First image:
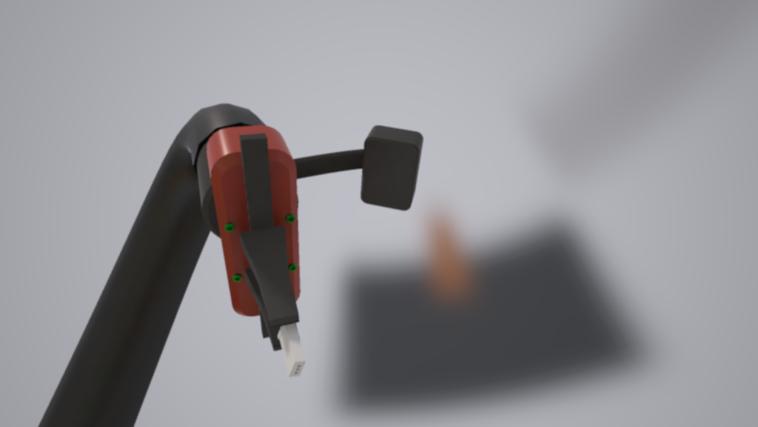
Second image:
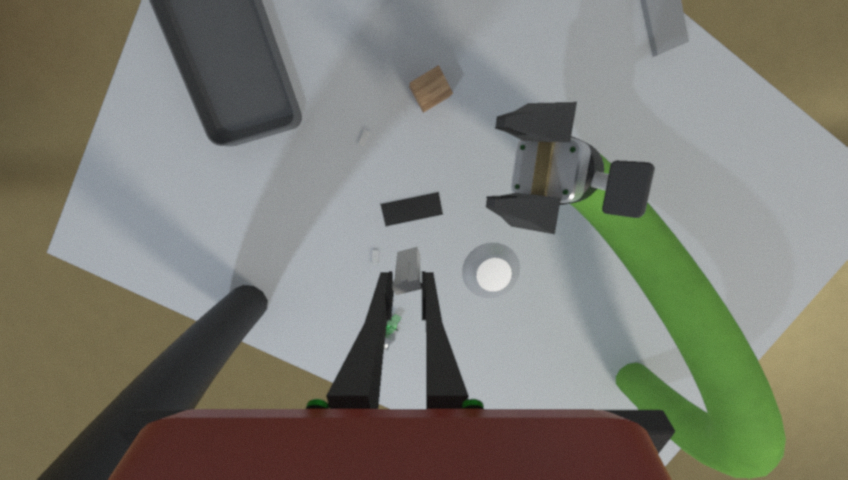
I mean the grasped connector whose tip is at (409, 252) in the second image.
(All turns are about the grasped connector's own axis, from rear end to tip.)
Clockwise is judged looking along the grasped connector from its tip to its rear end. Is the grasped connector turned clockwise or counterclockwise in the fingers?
clockwise

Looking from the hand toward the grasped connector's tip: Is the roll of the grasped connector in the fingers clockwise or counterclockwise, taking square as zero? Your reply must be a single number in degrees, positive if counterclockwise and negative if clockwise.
17.6

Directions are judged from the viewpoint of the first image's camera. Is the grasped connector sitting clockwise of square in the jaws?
yes

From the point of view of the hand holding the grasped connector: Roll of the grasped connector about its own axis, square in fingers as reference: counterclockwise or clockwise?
counterclockwise

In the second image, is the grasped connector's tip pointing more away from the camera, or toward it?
away
